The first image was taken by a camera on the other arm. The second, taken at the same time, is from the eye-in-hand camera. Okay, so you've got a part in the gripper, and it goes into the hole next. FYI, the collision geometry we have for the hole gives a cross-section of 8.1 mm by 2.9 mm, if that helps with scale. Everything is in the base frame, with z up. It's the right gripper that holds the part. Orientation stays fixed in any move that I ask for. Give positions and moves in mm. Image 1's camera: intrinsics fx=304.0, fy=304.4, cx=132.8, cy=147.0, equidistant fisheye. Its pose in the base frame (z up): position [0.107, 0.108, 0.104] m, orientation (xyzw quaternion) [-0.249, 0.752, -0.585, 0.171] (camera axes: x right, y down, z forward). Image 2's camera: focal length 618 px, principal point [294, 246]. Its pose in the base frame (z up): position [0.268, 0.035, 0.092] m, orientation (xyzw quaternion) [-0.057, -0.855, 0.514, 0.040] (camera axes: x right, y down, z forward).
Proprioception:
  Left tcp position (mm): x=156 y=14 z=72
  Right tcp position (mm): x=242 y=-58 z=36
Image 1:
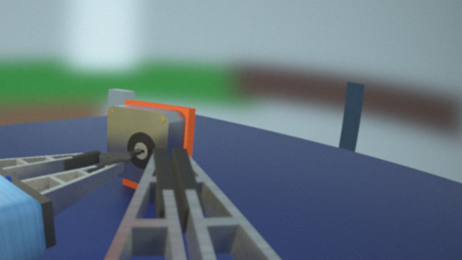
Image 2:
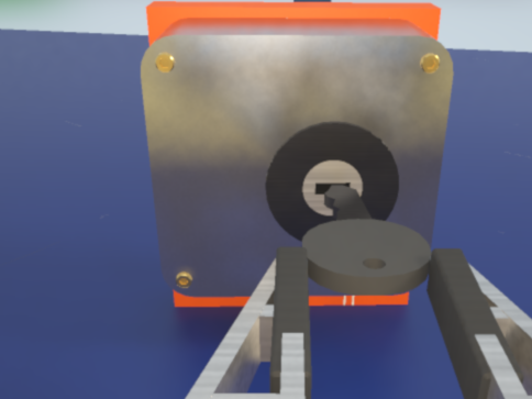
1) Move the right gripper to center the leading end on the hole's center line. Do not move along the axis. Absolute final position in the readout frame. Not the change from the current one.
x=243 y=-58 z=36
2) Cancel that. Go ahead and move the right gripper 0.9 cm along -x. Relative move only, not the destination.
x=-9 y=0 z=0
